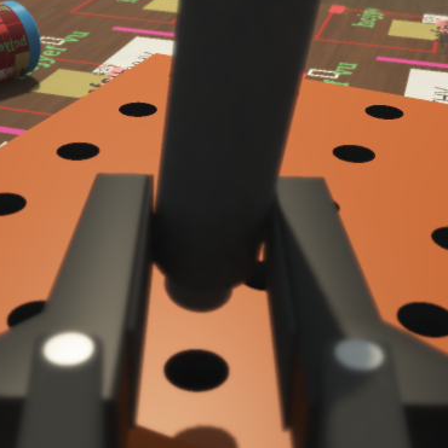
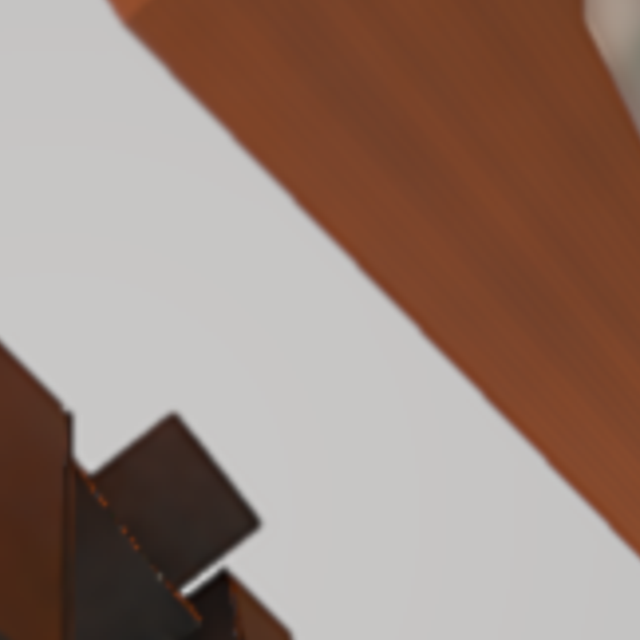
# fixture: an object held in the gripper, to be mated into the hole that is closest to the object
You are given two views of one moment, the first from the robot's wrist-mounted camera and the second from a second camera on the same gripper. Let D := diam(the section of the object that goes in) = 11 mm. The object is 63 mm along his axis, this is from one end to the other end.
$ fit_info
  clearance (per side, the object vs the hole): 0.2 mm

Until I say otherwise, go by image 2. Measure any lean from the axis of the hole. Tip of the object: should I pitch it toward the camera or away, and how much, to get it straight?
Toward, 14°

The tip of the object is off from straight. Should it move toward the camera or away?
toward

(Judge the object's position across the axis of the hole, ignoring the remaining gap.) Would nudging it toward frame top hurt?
No

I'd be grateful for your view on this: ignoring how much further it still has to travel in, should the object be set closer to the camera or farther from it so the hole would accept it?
farther

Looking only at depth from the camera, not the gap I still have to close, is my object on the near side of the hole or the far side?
It's on the near side.
